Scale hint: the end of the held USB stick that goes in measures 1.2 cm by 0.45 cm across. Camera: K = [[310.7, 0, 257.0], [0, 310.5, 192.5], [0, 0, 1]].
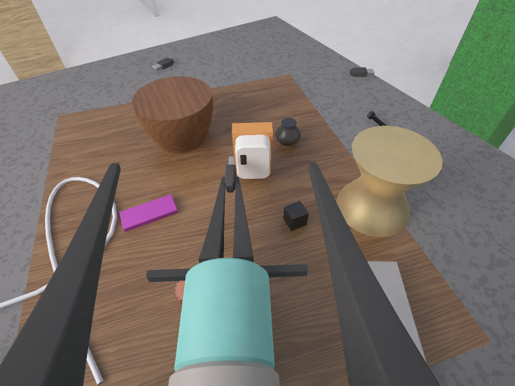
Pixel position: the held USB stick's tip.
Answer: [231, 160]
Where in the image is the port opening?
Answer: [243, 159]
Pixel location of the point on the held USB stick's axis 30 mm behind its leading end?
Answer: [230, 183]
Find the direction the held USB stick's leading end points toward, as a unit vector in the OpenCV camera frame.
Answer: [0.00, -0.78, 0.62]
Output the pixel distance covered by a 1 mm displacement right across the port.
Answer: 1.0
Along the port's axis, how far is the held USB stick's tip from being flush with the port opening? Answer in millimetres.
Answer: 6 mm
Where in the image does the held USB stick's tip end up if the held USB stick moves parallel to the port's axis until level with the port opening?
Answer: [231, 156]
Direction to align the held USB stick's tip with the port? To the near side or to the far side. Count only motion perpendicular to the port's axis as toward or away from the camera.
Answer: Far side
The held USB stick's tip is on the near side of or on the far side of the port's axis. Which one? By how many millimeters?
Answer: Near side, 4 mm
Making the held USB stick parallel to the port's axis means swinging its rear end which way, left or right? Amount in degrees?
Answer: Right, 1.3°
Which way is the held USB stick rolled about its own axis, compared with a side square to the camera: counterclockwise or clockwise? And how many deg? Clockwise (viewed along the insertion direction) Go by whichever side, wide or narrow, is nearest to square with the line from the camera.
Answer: Can't tell exactly from this view: probably between 12.0° clockwise and 16.0° counterclockwise. A closer look or another angle would help.
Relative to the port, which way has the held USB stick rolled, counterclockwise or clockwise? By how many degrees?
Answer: Hard to tell from this view: probably between 21.0° clockwise and 7.0° counterclockwise. A closer look or another angle would help.
